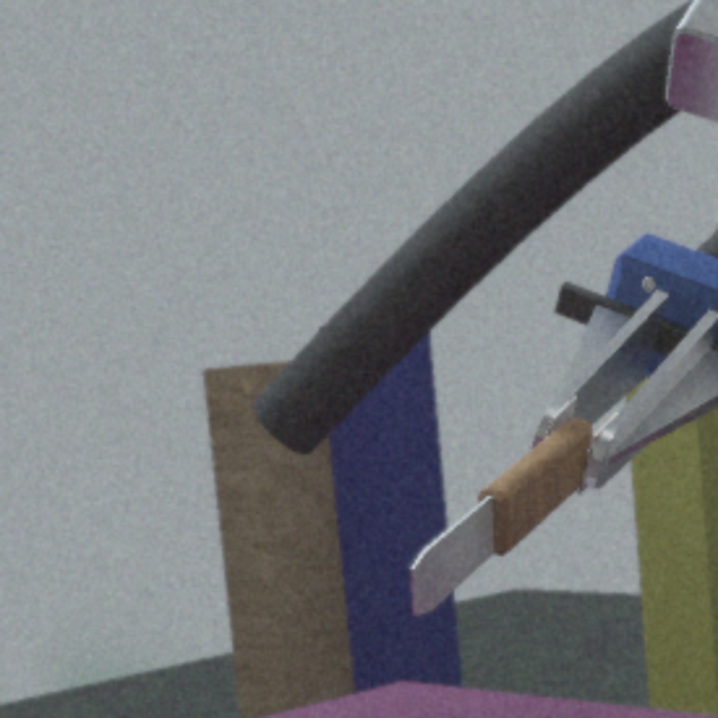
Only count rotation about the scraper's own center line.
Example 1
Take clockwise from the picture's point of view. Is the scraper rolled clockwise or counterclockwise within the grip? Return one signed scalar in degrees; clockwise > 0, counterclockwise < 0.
-16

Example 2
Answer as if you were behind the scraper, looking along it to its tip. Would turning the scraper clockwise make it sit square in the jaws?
no

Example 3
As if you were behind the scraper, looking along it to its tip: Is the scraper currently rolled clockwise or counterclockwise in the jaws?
clockwise
